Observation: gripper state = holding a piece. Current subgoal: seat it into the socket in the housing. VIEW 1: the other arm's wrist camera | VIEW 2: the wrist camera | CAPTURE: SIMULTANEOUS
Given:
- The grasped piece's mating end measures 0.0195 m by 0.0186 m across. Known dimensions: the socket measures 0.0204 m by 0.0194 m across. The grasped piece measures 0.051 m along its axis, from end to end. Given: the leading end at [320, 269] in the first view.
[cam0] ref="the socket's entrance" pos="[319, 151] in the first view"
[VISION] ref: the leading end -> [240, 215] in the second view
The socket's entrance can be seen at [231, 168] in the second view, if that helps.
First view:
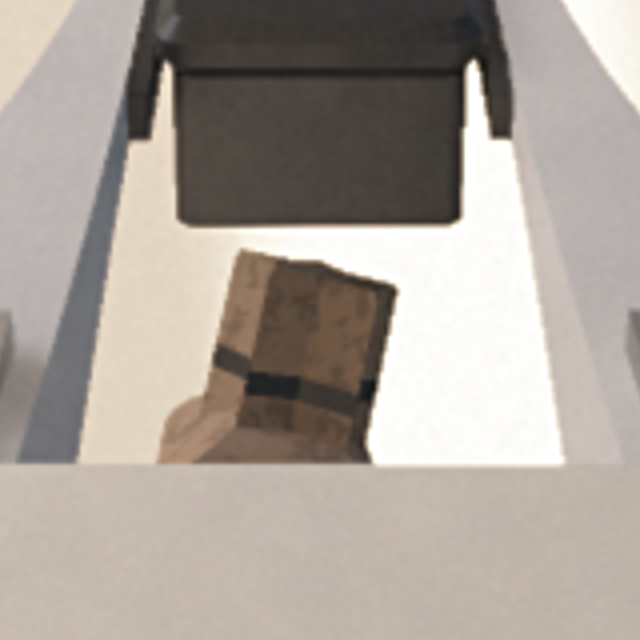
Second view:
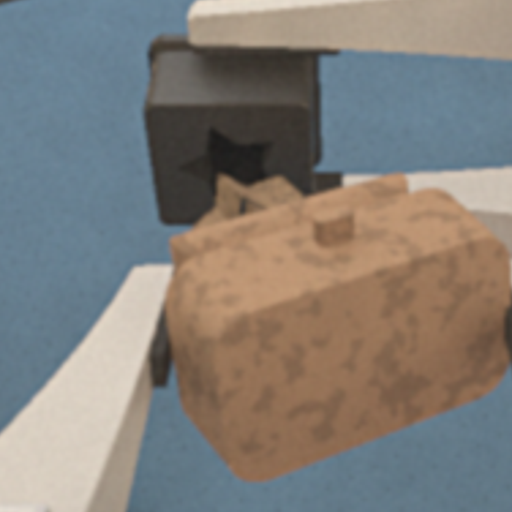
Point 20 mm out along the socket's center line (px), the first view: [319, 302]

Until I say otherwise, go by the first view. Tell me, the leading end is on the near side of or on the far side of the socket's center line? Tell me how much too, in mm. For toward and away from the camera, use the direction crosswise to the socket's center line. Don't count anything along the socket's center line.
2.5 mm to the near side
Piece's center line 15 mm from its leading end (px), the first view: [291, 403]
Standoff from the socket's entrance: 13.8 mm

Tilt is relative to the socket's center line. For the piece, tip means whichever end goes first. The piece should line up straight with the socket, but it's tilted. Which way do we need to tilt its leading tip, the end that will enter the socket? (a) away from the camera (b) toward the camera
b

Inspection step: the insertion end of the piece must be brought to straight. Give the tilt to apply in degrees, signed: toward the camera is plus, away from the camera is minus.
27°
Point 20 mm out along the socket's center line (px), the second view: [224, 238]
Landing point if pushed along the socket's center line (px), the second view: [244, 168]

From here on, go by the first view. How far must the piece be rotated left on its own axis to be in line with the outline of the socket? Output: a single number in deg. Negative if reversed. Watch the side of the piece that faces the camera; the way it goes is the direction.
0
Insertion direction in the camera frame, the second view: [-0.01, -0.62, 0.78]
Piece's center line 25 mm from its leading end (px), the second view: [297, 277]
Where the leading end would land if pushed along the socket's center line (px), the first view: [321, 163]
